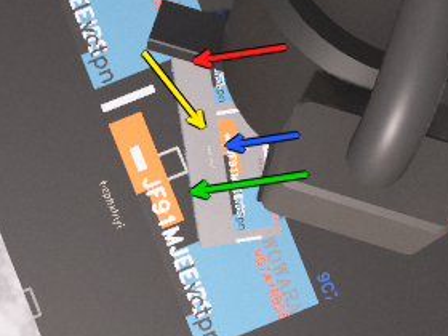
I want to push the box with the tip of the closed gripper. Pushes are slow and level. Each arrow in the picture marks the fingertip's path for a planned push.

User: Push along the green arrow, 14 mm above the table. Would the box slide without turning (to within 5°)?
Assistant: No.
